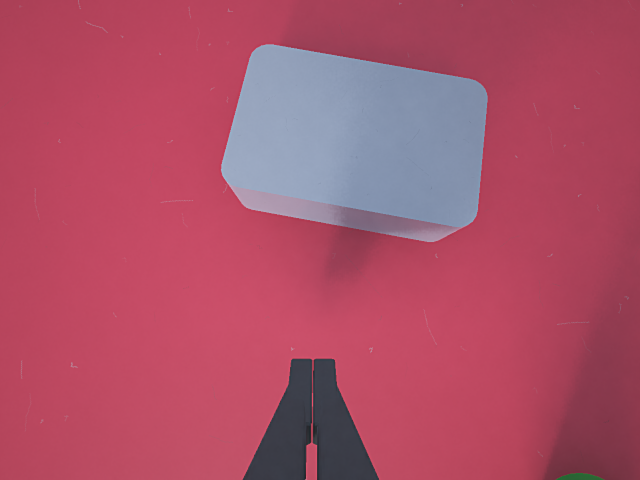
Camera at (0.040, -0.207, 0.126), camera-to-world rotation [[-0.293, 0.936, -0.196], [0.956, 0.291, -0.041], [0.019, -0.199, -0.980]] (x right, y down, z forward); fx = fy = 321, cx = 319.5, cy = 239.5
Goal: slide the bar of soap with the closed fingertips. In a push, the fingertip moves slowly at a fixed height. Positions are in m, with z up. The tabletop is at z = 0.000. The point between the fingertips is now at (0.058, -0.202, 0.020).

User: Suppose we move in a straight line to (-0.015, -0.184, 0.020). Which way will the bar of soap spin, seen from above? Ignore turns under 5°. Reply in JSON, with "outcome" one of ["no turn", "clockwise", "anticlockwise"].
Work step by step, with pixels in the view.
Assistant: The push goes from (312, 367) to (421, 174).
In the view, it goes mostly up.
The center of mass is at (354, 148). Projected to the push's height, it's at (356, 138).
The push's line passes right of the center of mass.
Pushing up, right of the center of mass, turns it counterclockwise.
Answer: {"outcome": "anticlockwise"}

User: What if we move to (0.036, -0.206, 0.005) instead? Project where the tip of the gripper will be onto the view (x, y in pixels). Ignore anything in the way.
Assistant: (321, 296)

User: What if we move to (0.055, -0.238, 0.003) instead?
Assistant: (221, 320)

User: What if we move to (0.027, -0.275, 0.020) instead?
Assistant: (135, 209)
